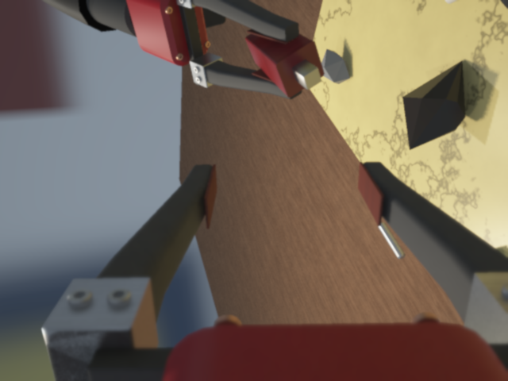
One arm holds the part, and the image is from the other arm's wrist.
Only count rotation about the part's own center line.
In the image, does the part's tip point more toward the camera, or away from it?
toward
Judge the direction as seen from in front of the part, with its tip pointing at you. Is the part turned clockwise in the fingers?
no
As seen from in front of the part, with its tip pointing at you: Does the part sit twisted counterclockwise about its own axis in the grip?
yes
